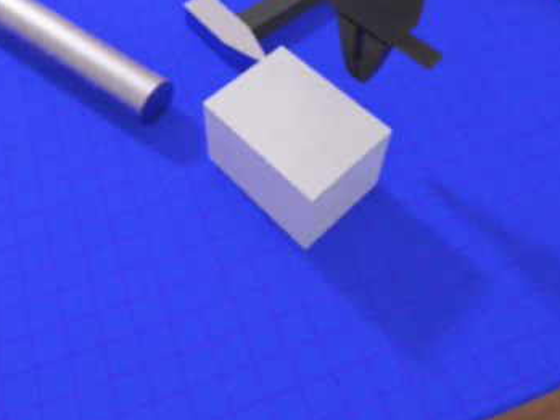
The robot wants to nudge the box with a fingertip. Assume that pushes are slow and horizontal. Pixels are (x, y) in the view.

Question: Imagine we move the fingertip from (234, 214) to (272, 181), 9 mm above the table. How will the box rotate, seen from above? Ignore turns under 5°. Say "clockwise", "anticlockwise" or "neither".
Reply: neither
